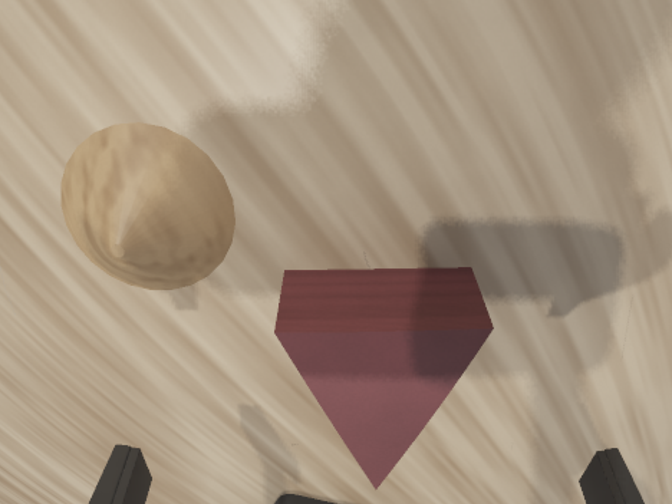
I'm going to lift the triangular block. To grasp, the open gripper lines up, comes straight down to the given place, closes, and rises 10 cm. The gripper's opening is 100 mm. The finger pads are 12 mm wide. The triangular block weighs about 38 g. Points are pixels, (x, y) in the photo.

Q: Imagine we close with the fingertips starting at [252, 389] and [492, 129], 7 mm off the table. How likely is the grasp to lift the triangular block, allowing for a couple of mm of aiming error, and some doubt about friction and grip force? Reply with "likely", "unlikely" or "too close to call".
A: too close to call
